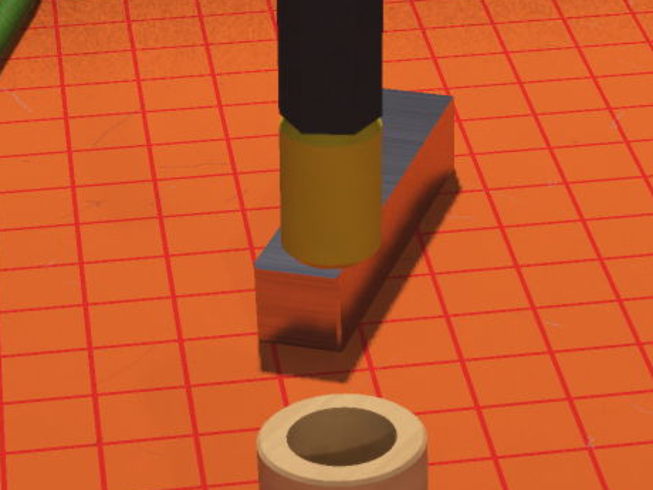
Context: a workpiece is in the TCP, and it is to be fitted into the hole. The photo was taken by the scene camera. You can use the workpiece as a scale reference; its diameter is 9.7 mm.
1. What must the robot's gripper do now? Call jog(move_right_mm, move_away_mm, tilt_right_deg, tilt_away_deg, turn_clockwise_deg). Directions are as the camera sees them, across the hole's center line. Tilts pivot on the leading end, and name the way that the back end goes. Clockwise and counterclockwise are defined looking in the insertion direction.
jog(0.3, -0.2, -2, 0, 0)
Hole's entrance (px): (341, 436)
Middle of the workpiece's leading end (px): (331, 250)
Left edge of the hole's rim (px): (286, 438)
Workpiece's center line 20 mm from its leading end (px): (330, 59)
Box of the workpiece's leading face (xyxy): [291, 231, 370, 269]
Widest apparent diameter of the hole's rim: 111 px
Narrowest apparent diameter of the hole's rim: 59 px
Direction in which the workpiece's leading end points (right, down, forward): [-0.03, 0.84, 0.54]
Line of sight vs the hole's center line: 58 deg
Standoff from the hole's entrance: 21.2 mm
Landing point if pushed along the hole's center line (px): (338, 435)
